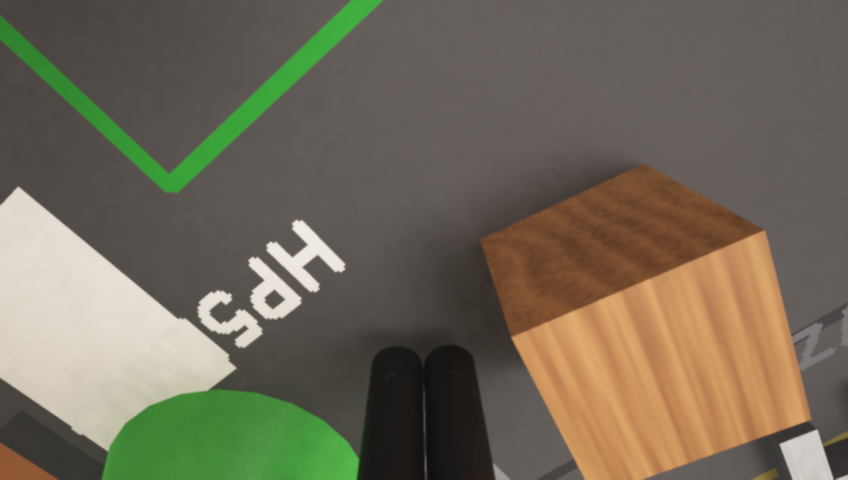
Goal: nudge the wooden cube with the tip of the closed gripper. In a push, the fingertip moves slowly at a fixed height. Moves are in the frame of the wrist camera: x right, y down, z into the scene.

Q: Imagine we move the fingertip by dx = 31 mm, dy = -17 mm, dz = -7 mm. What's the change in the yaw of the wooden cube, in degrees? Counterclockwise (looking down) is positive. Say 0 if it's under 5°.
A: 0

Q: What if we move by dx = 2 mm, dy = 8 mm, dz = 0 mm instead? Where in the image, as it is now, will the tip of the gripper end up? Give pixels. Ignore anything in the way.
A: (433, 417)
